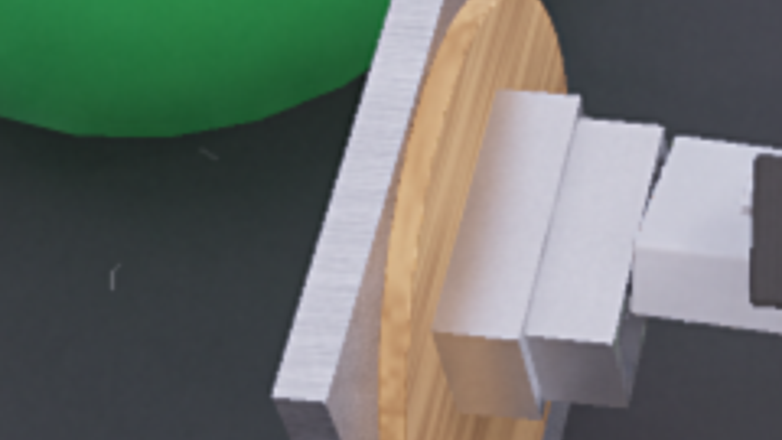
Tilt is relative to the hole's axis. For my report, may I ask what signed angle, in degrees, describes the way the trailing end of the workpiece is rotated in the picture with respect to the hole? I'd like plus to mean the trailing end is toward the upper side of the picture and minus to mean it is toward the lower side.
-2°
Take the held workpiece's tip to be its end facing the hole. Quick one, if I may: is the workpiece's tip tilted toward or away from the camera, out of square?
Toward
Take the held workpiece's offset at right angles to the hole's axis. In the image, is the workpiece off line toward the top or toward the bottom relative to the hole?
Toward the top
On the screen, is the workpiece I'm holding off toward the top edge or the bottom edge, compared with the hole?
top
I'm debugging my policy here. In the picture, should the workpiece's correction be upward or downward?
Downward
